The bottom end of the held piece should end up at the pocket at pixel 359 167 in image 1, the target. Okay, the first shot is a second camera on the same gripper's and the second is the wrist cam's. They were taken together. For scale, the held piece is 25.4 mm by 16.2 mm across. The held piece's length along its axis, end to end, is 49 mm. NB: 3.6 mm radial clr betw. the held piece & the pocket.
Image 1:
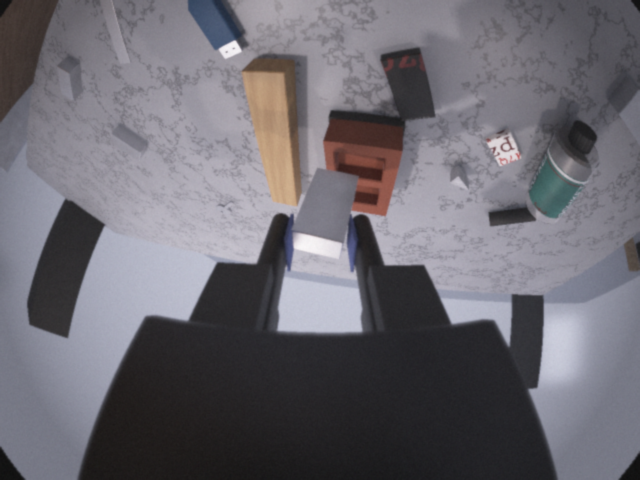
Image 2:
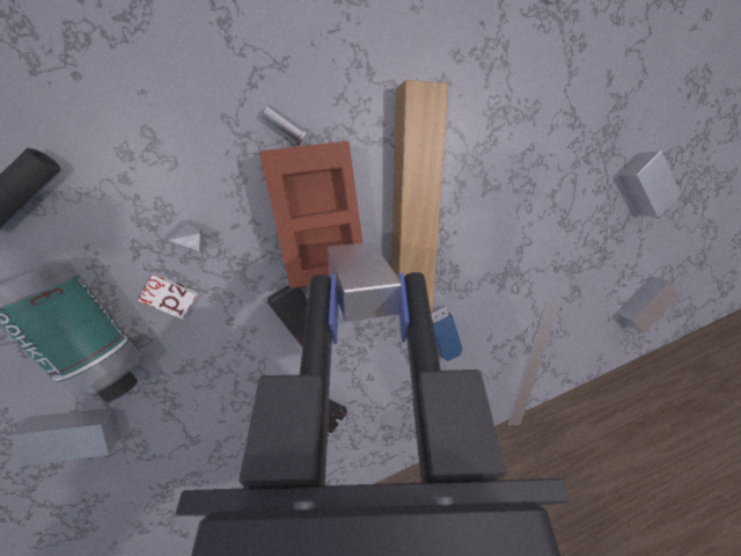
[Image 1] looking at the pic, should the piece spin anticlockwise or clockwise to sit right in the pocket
anticlockwise
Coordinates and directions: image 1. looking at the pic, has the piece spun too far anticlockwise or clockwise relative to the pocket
clockwise
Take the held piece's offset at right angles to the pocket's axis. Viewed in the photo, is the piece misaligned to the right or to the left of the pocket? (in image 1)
Left
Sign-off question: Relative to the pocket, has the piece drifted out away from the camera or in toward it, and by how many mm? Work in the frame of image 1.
In toward the camera, 2 mm
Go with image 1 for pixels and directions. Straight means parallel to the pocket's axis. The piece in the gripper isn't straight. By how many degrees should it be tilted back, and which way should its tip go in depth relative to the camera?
10°, tip toward the camera
